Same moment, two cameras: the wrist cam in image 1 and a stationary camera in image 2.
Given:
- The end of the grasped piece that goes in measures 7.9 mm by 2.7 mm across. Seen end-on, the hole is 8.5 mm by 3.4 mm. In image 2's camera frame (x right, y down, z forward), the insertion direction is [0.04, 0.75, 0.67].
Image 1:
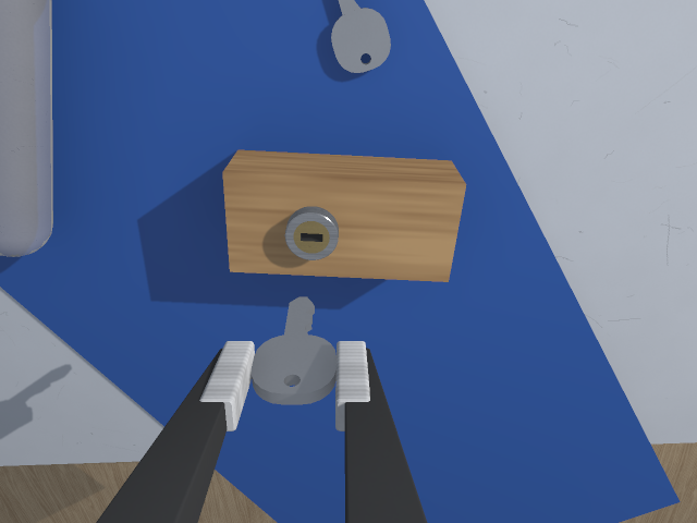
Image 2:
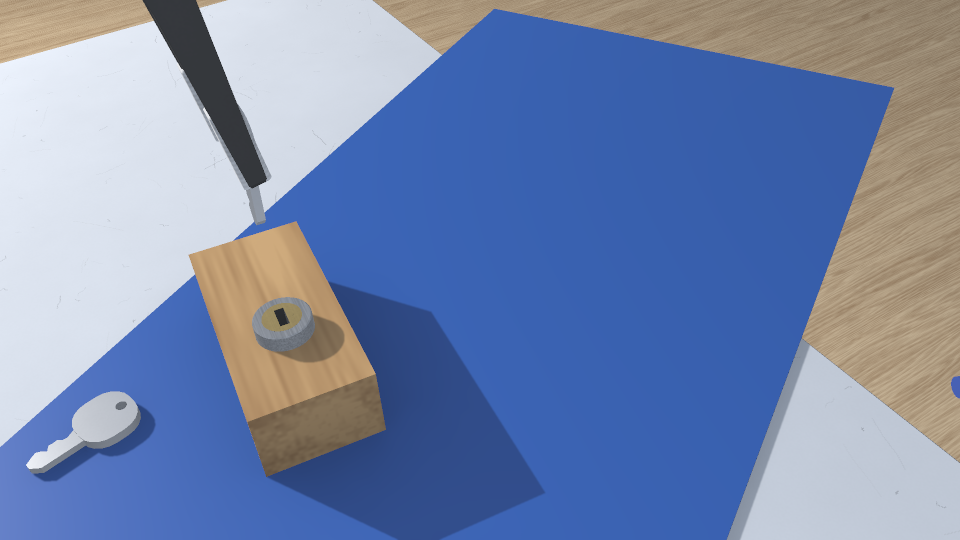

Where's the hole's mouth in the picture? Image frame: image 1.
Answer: [311, 237]

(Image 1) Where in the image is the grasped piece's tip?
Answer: [303, 300]

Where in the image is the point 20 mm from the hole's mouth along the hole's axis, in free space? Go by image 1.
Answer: [307, 263]

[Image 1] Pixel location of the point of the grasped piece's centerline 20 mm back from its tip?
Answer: [297, 343]

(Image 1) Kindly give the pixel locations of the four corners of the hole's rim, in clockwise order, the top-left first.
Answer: [300, 233], [322, 234], [322, 241], [300, 240]

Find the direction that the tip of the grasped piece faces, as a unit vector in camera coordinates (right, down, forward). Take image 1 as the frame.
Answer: [0.01, -0.51, 0.86]

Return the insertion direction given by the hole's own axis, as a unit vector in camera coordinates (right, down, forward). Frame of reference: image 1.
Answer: [0.01, -0.48, 0.88]

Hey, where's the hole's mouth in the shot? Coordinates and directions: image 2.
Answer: [281, 316]

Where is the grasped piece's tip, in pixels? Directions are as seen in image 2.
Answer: [259, 222]

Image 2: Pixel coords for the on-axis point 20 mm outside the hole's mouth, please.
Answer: [269, 273]

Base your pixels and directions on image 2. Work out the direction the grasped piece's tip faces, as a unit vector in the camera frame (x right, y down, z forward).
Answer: [0.01, 0.76, 0.65]

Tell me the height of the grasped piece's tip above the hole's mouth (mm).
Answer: 41.1

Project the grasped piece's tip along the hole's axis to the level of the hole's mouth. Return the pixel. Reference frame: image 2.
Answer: [284, 315]

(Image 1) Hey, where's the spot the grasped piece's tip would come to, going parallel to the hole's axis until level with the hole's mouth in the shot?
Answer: [311, 239]

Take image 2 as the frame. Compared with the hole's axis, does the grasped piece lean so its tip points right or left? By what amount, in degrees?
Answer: 2° left

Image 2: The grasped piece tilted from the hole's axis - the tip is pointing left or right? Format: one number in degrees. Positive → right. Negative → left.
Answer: -2

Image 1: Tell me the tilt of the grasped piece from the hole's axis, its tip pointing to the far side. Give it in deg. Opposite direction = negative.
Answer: -2

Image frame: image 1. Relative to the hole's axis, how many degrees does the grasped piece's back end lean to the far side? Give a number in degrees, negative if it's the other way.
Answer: 2
